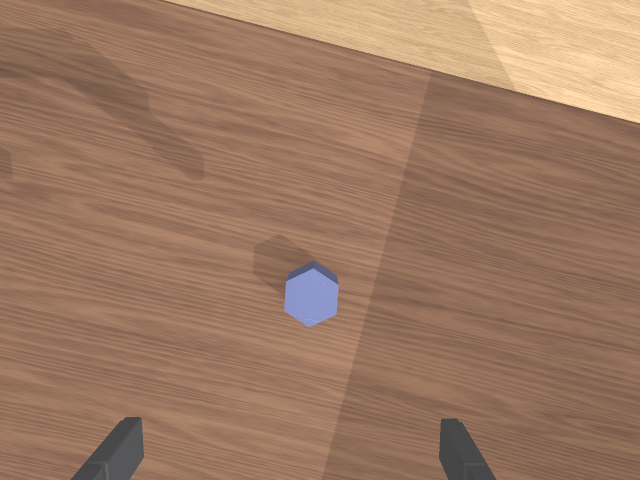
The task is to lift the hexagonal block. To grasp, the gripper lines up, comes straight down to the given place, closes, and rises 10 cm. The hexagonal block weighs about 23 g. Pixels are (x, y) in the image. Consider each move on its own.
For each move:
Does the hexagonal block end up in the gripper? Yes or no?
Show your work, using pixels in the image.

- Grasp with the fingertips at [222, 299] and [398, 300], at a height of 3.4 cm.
Way in: clear.
Between the pads: nothing. They close 0.8 cm short of it.
Answer: No

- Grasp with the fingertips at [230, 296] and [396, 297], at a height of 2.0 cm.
Way in: clear.
The fingers overlap it by 0.6 cm from their tips.
Width at the pads: 3.3 cm
Once gripped, the pads press on it head-on.
Weight: about 23 g
Center of mass: [311, 292], 0.1 cm horizontally from the middle of where it's gripped
The pads can hold that.
Answer: Yes

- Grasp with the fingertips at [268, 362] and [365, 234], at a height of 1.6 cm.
Way in: clear.
The fingers overlap it by 1.0 cm from their tips.
Width at the pads: 3.3 cm
Once gripped, the pads press on it head-on.
Weight: about 23 g
Center of mass: [311, 292], 0.5 cm horizontally from the middle of where it's gripped
The pads can hold that.
Answer: Yes

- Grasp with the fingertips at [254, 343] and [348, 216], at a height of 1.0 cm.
Way in: clear.
The fingers overlap it by 1.6 cm from their tips.
Width at the pads: 3.3 cm
Once gripped, the pads press on it head-on.
Weight: about 23 g
Center of mass: [311, 292], 1.1 cm horizontally from the middle of where it's gripped
The pads can hold that.
Answer: Yes

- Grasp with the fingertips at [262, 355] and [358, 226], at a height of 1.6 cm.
Way in: clear.
The fingers overlap it by 1.0 cm from their tips.
Width at the pads: 3.3 cm
Once gripped, the pads press on it head-on.
Weight: about 23 g
Center of mass: [311, 292], 0.2 cm horizontally from the middle of where it's gripped
The pads can hold that.
Answer: Yes

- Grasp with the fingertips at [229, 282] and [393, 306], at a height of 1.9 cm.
Way in: clear.
The fingers overlap it by 0.7 cm from their tips.
Width at the pads: 3.4 cm
Once gripped, the pads press on it head-on.
Weight: about 23 g
Center of mass: [311, 292], 0.0 cm horizontally from the middle of where it's gripped
The pads can hold that.
Answer: Yes

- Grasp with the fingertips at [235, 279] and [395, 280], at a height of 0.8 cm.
Way in: clear.
The fingers overlap it by 1.8 cm from their tips.
Width at the pads: 3.3 cm
Once gripped, the pads press on it head-on.
Weight: about 23 g
Center of mass: [311, 292], 0.8 cm horizontally from the middle of where it's gripped
The pads can hold that.
Answer: Yes
